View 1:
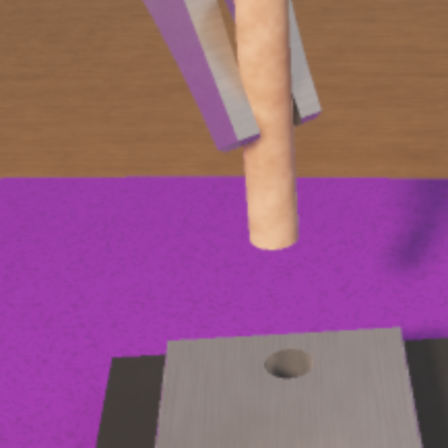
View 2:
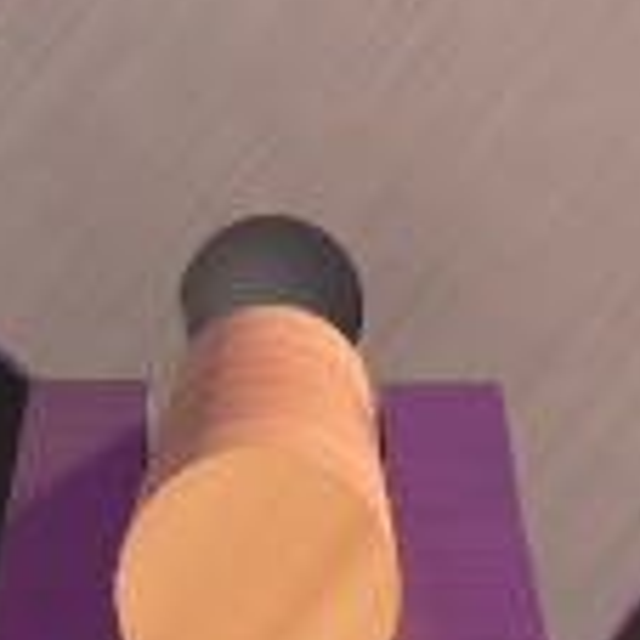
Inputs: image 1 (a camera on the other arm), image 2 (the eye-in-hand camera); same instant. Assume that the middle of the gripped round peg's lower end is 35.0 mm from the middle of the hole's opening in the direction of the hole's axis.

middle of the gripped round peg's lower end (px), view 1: [274, 237]
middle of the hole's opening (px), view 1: [289, 363]
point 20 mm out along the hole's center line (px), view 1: [284, 295]
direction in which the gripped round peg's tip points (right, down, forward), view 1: [-0.01, 0.85, 0.53]
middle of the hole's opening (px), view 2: [270, 307]
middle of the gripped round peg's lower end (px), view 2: [270, 406]
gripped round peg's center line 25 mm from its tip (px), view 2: [266, 467]
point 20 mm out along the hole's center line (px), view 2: [270, 339]
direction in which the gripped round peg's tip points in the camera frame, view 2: [-0.02, 0.07, 1.00]
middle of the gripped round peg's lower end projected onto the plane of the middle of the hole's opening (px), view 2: [270, 341]
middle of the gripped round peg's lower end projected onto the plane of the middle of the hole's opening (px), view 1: [283, 359]

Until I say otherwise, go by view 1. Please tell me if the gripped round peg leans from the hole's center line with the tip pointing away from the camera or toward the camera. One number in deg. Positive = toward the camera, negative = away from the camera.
0

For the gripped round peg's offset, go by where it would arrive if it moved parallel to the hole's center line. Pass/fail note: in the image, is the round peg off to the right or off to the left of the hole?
Off to the left

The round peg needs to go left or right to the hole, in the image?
Right

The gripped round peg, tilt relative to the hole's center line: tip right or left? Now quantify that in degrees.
0 degrees

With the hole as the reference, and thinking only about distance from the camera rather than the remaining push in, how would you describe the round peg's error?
Further from the camera than the target

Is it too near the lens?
No
